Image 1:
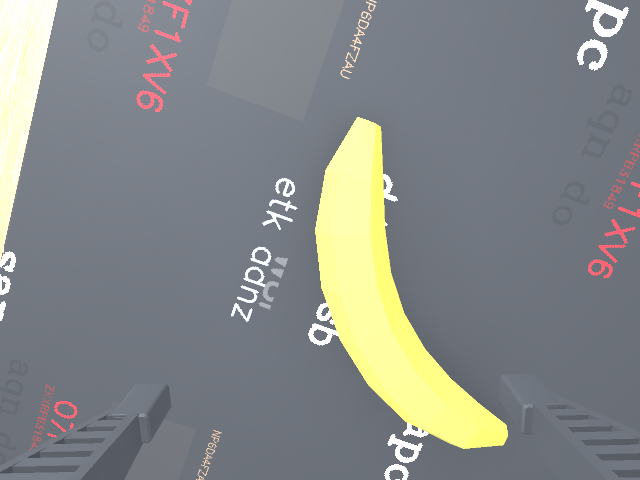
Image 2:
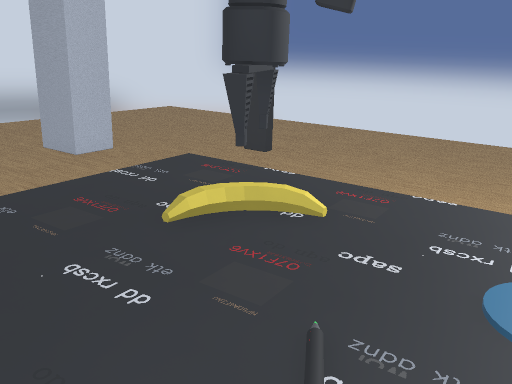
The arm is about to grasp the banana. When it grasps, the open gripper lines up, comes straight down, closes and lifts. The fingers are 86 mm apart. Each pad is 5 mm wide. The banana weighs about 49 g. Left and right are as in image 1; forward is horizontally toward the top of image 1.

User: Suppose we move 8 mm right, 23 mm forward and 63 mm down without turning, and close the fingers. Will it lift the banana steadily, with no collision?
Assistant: Yes

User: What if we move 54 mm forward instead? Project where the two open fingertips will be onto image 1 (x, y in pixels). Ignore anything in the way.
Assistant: (155, 193) and (518, 179)

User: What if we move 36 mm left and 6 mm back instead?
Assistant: (40, 415) and (360, 407)

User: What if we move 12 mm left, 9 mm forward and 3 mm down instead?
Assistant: (127, 357) and (451, 348)
